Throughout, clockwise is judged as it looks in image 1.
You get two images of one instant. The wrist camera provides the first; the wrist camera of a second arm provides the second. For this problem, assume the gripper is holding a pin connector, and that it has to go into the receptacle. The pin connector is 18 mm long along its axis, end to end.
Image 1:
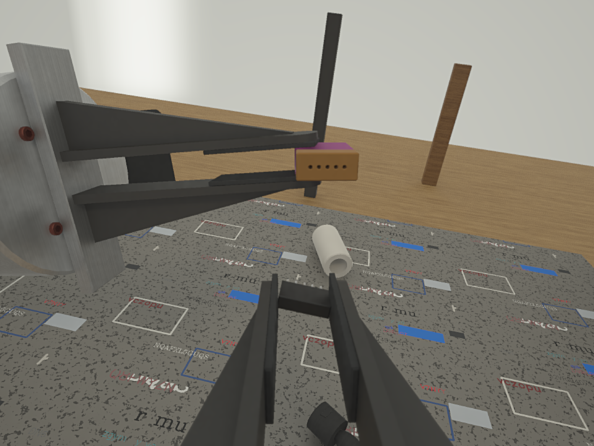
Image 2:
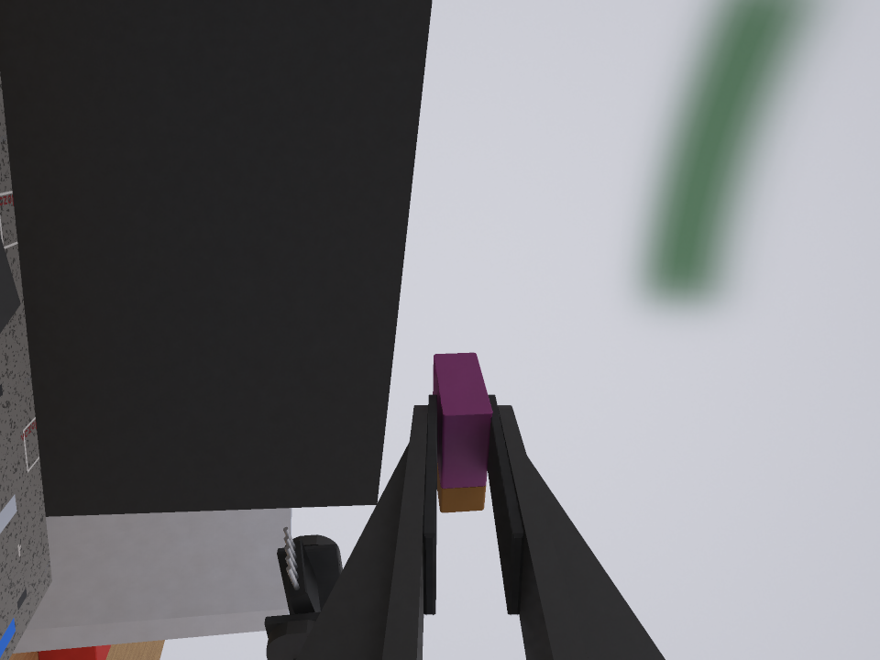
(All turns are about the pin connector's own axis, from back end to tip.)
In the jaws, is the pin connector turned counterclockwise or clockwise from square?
clockwise
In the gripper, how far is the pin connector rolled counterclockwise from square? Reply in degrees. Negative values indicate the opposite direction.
-12
